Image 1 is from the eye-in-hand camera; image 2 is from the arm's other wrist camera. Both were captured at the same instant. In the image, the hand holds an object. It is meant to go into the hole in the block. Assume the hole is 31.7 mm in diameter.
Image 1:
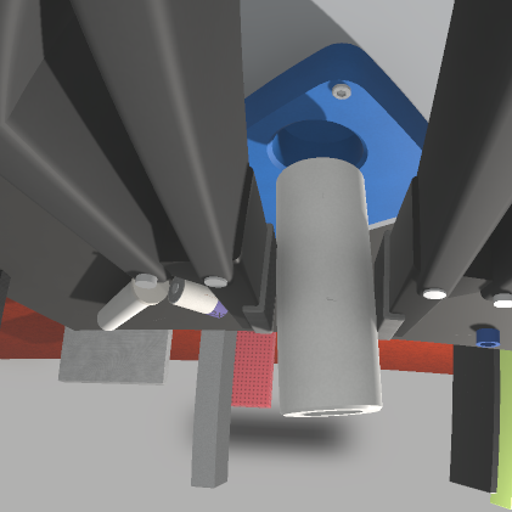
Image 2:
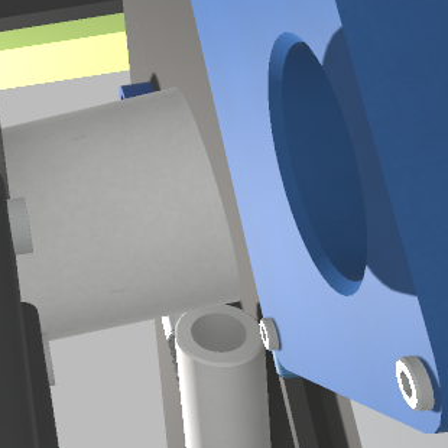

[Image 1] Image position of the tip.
(320, 184)
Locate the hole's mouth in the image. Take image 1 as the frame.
(317, 152)
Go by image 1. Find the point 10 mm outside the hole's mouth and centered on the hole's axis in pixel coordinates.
(315, 174)
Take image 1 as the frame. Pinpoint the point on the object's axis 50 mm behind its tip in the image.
(326, 326)
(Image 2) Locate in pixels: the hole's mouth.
(311, 160)
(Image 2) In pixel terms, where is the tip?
(204, 191)
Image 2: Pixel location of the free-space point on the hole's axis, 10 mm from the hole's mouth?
(236, 171)
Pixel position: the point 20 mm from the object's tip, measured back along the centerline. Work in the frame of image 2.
(59, 223)
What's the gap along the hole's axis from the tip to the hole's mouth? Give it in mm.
14.6 mm
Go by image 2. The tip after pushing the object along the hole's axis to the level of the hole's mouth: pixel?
(313, 175)
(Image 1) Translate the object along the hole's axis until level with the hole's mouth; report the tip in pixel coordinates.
(322, 151)
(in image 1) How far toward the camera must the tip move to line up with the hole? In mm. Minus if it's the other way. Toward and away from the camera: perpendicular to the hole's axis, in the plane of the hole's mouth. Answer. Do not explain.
-0.9
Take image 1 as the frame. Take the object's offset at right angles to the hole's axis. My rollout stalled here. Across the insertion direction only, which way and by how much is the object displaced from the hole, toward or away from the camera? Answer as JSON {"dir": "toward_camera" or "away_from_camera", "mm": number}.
{"dir": "toward_camera", "mm": 0.9}
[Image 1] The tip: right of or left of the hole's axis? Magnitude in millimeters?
right, 1.9 mm
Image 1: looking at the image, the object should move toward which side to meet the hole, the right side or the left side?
the left side
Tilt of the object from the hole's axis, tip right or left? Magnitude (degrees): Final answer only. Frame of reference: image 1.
left, 6°
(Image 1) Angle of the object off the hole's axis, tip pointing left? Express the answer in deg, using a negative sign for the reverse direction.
6
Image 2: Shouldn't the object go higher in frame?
Yes
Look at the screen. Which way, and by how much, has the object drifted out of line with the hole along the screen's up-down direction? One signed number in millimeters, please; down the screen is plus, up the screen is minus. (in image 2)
+2.0 mm
